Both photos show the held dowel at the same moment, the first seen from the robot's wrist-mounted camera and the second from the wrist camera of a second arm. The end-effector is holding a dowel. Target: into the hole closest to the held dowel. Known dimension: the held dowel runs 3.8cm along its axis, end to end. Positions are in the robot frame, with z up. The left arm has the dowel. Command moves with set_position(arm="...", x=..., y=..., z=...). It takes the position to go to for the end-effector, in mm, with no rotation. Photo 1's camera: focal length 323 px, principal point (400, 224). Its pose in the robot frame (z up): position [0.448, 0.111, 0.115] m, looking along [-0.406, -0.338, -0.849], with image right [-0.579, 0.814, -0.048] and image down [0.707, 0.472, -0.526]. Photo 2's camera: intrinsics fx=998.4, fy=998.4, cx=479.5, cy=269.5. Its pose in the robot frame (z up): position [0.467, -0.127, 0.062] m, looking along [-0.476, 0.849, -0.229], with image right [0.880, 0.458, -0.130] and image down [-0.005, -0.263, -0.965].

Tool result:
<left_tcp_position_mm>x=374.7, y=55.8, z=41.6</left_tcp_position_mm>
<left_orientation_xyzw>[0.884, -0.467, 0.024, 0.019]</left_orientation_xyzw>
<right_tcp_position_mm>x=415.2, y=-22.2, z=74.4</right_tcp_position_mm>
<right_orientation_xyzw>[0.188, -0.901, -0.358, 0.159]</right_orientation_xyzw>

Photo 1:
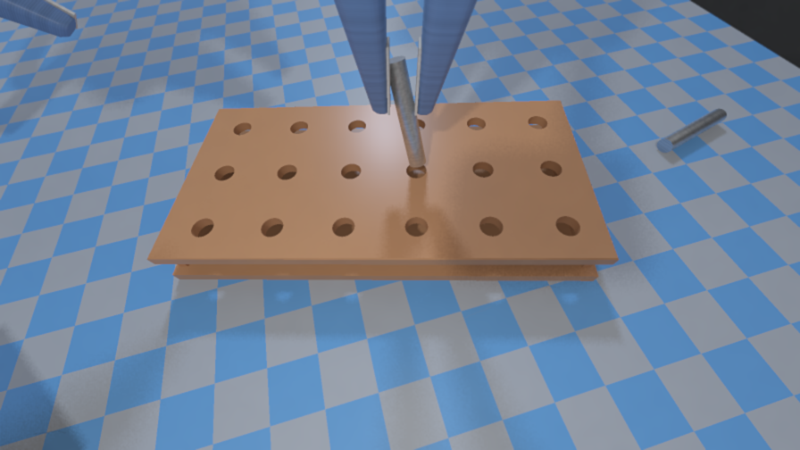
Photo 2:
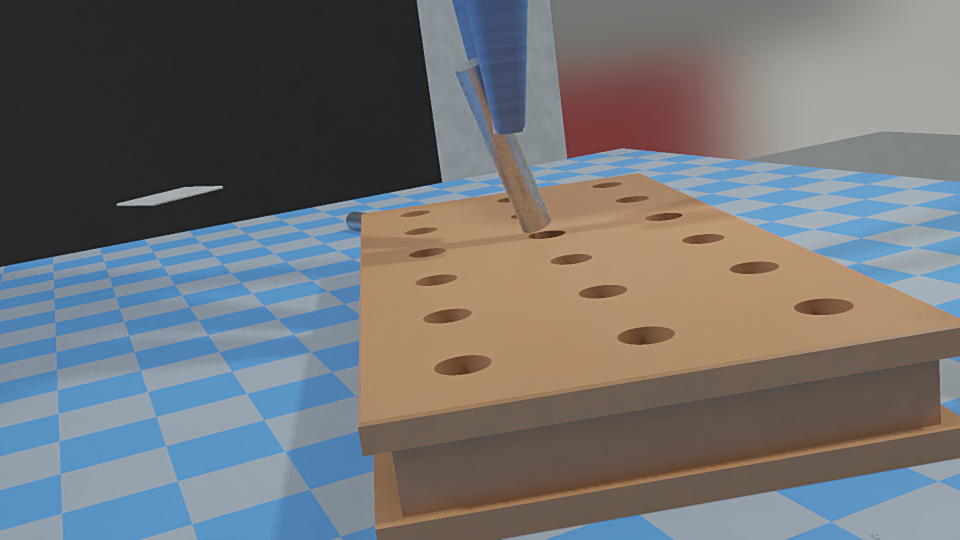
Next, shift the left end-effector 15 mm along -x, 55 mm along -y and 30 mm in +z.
set_position(arm="left", x=359.7, y=0.8, z=71.6)
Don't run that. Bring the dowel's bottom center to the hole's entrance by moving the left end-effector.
set_position(arm="left", x=376.5, y=56.4, z=39.3)
